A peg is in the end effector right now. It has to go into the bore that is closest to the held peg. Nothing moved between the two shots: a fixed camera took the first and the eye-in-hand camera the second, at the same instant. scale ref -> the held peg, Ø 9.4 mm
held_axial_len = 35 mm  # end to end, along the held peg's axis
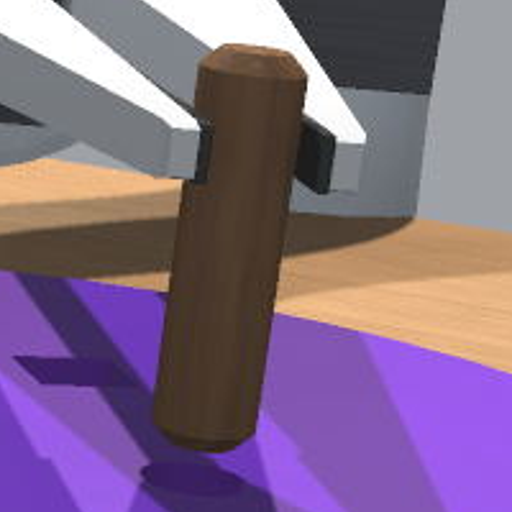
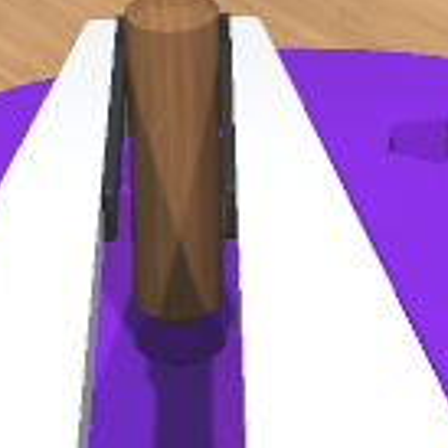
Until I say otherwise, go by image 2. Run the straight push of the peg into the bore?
Yes. It's lined up and straight, so guide it straight in.
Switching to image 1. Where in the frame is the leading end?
[200, 442]
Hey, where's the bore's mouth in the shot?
[193, 478]
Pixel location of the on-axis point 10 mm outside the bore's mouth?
[209, 371]
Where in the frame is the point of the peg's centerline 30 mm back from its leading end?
[247, 109]
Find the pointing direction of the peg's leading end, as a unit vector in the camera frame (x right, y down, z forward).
[-0.11, 0.95, 0.28]
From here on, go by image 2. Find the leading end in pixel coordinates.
[179, 306]
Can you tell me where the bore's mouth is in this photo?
[181, 336]
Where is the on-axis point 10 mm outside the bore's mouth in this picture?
[179, 251]
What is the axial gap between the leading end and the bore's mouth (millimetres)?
3.4 mm
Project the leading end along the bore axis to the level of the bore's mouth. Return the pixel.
[179, 335]
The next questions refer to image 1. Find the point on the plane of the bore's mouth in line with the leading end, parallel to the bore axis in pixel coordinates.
[195, 479]
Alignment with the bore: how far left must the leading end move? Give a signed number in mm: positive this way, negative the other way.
0.2
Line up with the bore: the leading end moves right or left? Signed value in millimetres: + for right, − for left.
-0.2
